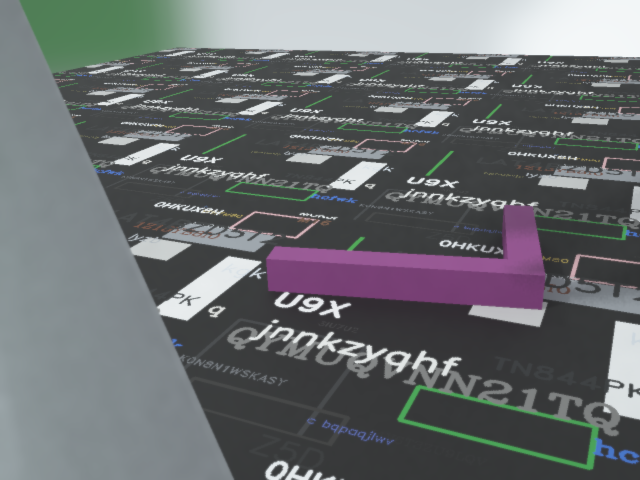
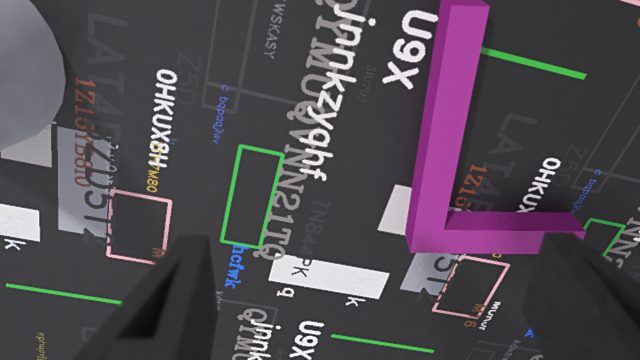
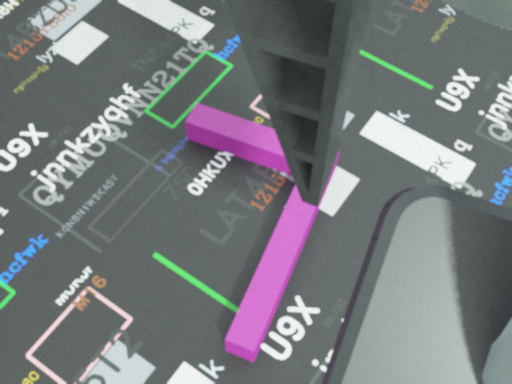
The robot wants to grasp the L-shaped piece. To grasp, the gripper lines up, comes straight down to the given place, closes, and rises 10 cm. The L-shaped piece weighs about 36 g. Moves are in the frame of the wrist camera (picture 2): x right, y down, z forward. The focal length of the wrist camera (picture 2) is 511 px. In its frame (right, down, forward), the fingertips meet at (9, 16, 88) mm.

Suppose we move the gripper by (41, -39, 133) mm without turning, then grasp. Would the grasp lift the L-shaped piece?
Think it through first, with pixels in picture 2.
Open fingertips: (374, 127) and (500, 127)
Their height above the table: 7 mm
Way in: clear.
The fingers overlap it by 8 mm from their tips.
Width at the pads: 13 mm
Once gripped, the pads press on it head-on.
Weight: about 36 g
Center of mass: (466, 176), 28 mm horizontally from the middle of where it's gripped
The pads can hold that.
Answer: Yes

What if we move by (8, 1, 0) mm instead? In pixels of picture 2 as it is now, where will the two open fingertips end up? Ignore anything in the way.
(262, 279) and (580, 275)
